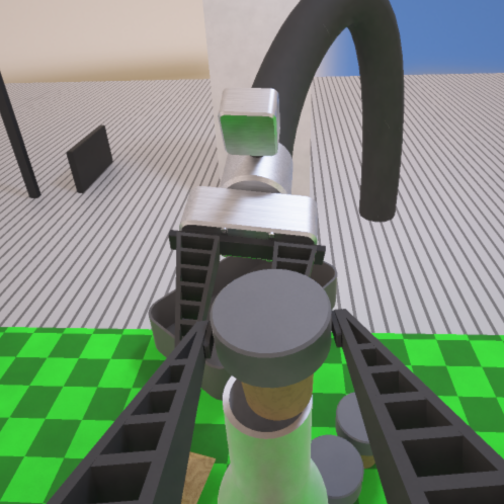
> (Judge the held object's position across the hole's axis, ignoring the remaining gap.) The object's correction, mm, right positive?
-5 mm
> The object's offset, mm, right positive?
5 mm
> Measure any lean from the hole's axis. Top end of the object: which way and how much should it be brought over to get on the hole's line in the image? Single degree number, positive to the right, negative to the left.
2.7°
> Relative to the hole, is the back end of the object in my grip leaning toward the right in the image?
No
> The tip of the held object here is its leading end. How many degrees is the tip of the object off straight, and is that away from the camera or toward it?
1.7°, away from the camera
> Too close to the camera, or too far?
Too far.
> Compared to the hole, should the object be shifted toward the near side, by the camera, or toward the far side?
Toward the near side, 2 mm.
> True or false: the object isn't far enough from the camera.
False
